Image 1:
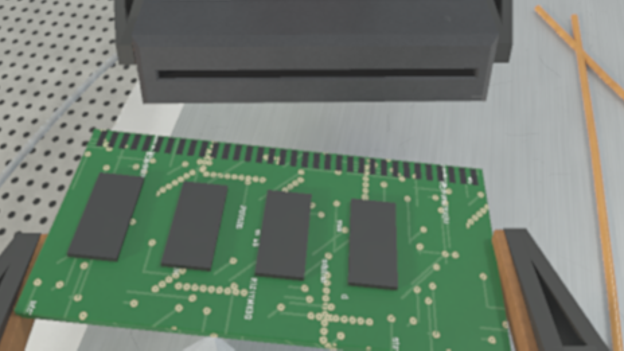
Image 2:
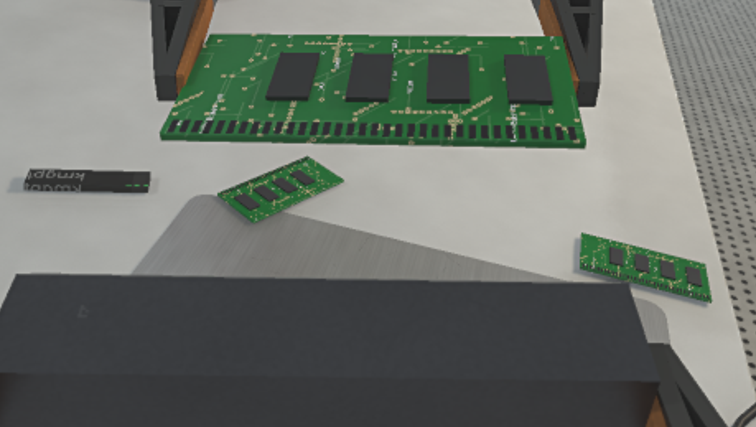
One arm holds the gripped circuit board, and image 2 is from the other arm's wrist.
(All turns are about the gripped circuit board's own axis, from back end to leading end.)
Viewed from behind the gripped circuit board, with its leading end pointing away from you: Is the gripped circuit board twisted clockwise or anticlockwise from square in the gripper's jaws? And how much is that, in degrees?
clockwise, 3°

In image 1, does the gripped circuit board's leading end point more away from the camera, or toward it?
away

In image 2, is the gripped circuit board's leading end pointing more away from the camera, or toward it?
toward
